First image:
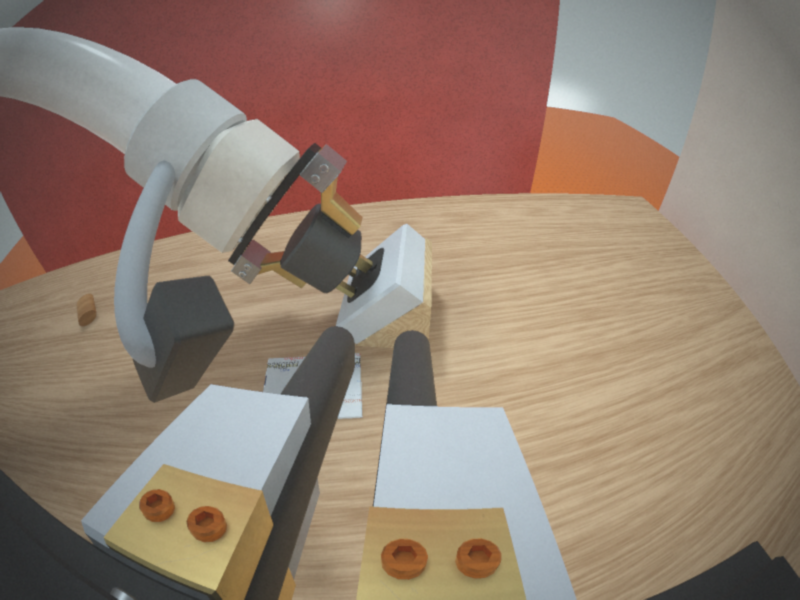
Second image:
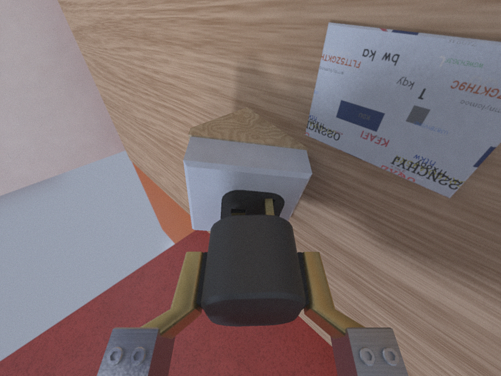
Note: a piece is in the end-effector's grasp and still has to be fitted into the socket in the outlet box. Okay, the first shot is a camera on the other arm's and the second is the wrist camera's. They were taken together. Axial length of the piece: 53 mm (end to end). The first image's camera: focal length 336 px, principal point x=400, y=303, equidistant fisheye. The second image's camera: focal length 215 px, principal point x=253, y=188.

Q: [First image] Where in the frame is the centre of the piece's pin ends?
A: x=362, y=274
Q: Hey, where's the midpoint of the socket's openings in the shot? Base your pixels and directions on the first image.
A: x=365, y=274
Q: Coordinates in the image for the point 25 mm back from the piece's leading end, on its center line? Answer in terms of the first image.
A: x=333, y=255
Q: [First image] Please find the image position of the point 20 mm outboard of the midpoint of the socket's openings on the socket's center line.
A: x=343, y=258
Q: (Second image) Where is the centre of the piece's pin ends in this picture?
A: x=251, y=214
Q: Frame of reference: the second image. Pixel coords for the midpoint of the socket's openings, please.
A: x=250, y=212
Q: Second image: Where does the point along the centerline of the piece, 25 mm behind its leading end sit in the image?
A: x=252, y=253
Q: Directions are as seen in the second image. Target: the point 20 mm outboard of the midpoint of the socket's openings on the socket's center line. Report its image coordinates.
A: x=250, y=243
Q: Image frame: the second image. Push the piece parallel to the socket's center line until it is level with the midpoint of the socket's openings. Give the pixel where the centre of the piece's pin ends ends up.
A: x=251, y=210
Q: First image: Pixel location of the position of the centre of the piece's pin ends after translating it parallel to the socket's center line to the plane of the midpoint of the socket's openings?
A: x=365, y=276
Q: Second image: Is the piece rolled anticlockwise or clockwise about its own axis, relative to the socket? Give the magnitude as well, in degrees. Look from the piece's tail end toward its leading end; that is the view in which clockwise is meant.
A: 8 deg anticlockwise
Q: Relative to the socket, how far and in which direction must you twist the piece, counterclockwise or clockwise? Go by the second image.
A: Twist it 8° clockwise.
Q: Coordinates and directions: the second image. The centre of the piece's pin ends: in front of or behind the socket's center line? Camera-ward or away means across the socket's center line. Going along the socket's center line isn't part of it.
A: In front
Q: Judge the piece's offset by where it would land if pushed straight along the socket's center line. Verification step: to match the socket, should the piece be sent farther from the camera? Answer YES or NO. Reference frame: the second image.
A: YES
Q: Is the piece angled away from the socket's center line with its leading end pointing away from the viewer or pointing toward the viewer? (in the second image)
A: Away
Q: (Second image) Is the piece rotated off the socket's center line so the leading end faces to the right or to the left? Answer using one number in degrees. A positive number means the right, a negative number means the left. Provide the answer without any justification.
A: -1
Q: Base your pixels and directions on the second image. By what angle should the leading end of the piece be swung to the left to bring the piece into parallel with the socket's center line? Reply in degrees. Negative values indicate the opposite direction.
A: -1
